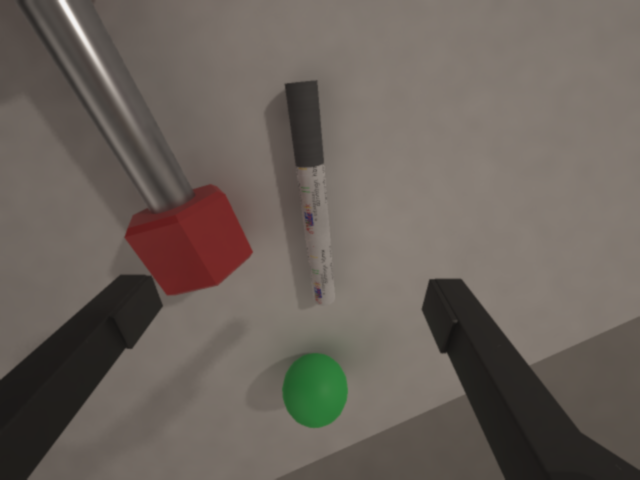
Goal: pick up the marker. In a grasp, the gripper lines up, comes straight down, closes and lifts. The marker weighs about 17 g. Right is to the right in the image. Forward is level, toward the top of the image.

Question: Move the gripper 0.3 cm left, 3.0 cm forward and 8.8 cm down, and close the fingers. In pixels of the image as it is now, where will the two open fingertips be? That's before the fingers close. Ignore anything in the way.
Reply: [221, 144] and [379, 146]

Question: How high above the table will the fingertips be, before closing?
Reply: 0.5 cm

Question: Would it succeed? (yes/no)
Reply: yes
